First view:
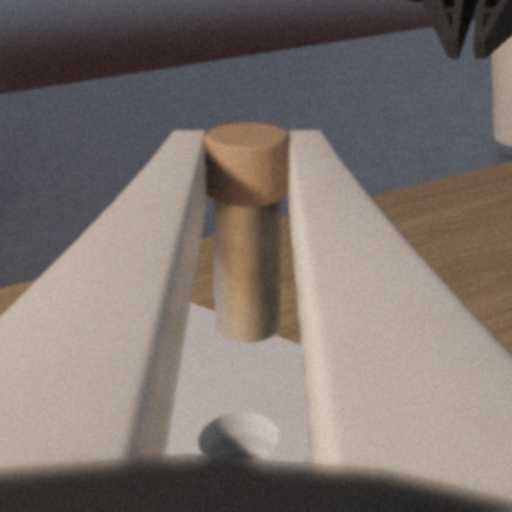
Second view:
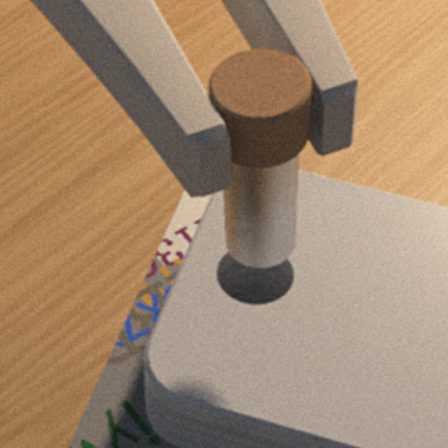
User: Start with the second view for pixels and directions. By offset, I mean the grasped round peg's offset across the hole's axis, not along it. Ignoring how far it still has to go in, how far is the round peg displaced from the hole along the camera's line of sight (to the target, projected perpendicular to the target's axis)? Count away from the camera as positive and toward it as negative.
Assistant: -7 mm

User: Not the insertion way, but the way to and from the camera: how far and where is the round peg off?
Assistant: 7 mm too close to the camera

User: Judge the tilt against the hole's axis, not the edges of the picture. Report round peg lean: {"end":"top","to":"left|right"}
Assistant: {"end":"top","to":"left"}

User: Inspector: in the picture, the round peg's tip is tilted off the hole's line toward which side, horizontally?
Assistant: Right

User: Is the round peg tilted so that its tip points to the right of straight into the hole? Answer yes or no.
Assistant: yes
